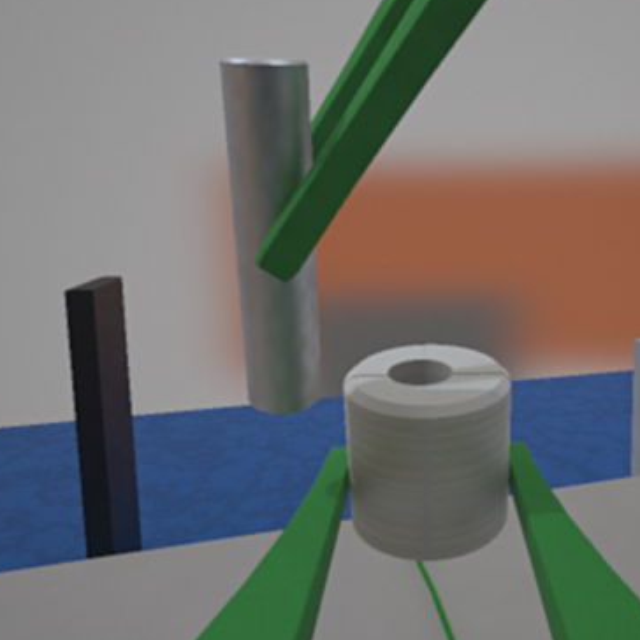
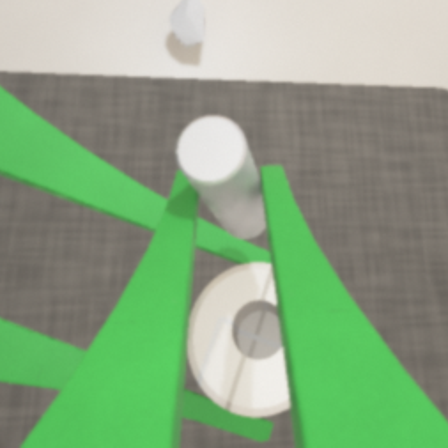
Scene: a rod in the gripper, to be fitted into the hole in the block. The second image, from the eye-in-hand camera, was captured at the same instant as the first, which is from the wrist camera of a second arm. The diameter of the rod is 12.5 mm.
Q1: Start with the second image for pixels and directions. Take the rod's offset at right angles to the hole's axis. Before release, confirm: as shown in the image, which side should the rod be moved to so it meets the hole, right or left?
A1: Right
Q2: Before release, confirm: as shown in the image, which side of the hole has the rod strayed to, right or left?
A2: Left
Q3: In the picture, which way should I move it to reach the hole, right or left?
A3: right
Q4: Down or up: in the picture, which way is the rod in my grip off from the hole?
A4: up
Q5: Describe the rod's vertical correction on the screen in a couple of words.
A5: Move it down
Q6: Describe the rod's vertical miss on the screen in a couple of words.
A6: Too far up
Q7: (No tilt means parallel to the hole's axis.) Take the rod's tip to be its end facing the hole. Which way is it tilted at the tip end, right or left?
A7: right
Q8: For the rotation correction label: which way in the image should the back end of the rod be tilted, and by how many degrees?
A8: Right, 4°
